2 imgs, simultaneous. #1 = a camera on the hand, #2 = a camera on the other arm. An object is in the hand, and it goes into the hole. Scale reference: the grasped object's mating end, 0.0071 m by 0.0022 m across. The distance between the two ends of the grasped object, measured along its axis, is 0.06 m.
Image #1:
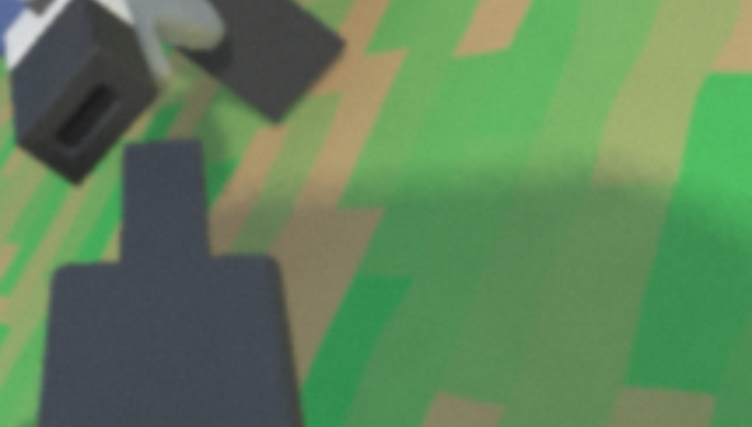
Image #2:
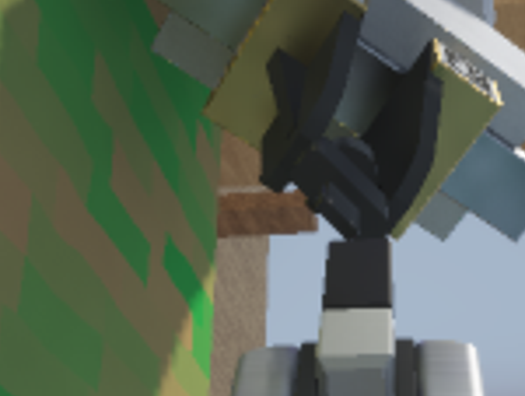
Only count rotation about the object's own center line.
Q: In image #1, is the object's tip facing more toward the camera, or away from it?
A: away
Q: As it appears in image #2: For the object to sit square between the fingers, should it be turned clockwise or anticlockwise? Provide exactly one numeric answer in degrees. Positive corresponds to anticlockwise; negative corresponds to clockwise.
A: 11.1
